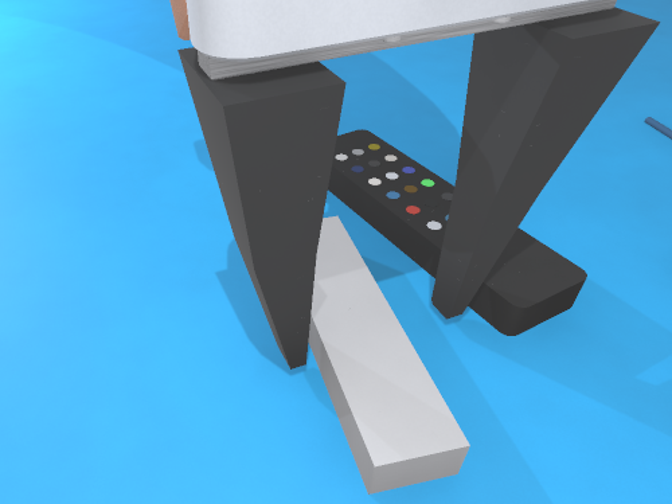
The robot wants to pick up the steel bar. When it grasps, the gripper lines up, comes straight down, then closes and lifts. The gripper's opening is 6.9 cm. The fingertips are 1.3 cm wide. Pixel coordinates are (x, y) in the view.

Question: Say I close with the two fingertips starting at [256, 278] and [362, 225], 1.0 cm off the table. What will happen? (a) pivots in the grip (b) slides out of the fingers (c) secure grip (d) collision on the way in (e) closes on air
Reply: a
